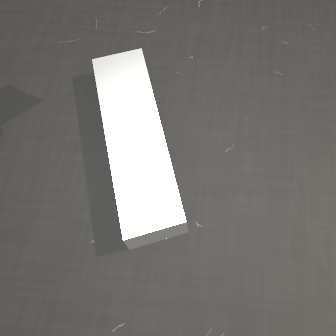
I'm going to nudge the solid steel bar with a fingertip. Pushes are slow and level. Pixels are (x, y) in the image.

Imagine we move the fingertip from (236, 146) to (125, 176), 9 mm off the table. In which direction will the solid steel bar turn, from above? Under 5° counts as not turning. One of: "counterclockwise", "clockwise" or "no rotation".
clockwise
